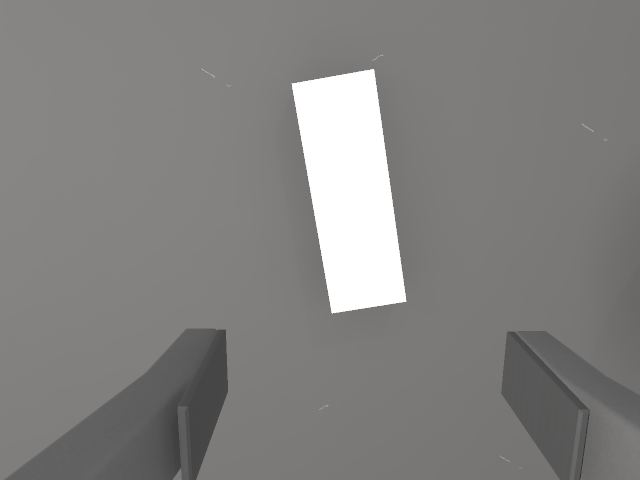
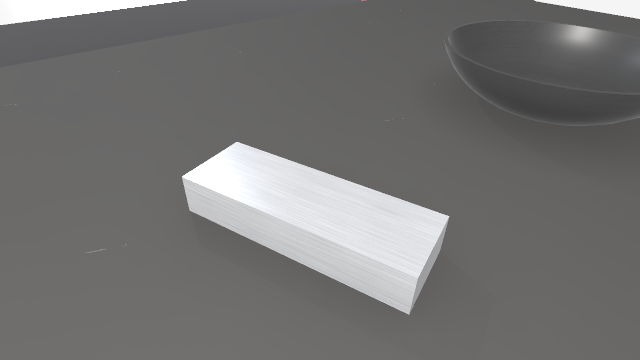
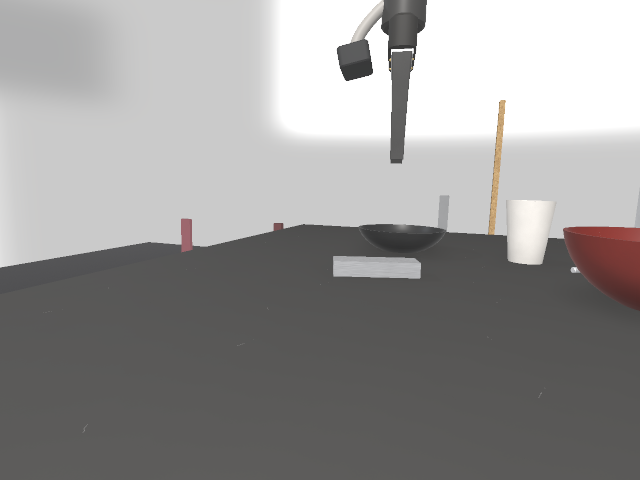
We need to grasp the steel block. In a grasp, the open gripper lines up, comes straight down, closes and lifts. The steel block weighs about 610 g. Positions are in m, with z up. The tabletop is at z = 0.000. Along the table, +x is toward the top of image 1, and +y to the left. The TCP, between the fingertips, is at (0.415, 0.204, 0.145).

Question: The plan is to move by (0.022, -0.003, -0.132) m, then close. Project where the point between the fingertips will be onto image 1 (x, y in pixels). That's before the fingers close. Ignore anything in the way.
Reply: (349, 192)

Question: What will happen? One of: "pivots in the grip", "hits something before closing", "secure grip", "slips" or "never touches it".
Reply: secure grip

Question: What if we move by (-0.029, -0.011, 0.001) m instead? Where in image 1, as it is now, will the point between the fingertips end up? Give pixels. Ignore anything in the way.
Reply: (409, 478)

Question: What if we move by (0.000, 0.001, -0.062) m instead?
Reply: (346, 280)

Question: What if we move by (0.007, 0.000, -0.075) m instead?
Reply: (348, 251)
